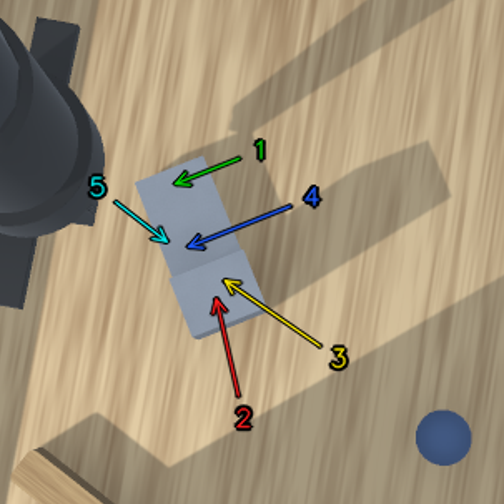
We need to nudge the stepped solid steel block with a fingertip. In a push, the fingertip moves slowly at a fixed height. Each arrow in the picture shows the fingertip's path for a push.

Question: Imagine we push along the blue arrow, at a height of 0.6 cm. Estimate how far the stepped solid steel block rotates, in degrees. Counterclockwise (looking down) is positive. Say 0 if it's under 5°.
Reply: 41

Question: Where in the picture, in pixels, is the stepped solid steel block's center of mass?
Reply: (209, 270)

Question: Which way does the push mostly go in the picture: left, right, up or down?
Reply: left

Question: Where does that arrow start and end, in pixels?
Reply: From (290, 206) to (188, 246)
